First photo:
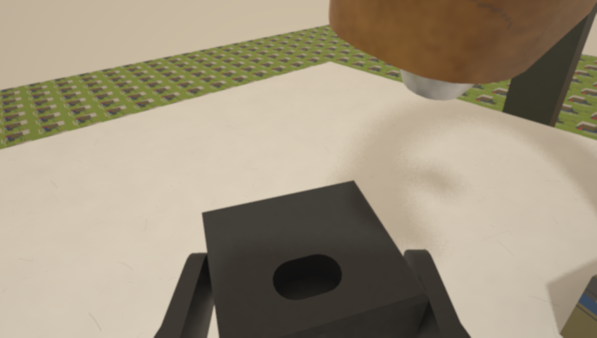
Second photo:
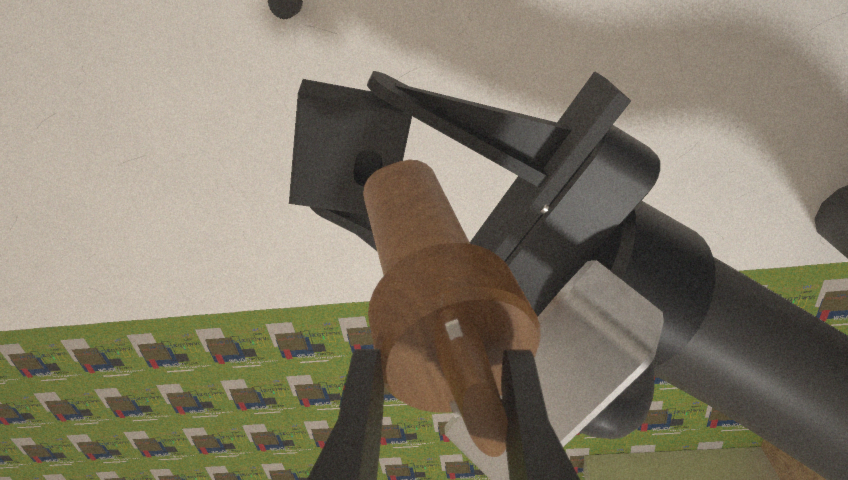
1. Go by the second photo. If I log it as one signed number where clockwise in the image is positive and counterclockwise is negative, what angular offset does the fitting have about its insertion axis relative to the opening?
-27.8°
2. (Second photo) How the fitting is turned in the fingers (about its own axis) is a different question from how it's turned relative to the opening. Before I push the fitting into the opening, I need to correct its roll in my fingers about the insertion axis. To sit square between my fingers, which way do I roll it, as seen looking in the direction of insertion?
Clockwise
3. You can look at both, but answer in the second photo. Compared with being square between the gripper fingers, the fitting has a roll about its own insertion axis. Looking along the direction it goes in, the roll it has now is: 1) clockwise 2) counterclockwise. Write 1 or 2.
2
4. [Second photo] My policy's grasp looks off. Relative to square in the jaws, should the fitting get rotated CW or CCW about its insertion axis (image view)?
CW
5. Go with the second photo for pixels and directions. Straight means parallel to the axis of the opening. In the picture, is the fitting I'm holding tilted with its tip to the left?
Yes
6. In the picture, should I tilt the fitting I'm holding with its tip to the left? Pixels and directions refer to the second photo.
No
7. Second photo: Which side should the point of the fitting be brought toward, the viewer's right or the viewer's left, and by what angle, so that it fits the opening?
The viewer's right, 7.2°
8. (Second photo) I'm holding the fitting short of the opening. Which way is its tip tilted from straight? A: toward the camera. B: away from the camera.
A
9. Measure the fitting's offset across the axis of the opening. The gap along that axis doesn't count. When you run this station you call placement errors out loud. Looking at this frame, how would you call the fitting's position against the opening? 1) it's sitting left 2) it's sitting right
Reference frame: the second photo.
2
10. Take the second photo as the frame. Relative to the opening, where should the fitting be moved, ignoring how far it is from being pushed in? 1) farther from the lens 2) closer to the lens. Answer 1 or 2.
1
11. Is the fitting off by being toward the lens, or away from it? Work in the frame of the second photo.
Toward the lens, 11.1 mm.
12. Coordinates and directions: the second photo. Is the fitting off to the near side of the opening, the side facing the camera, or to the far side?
near
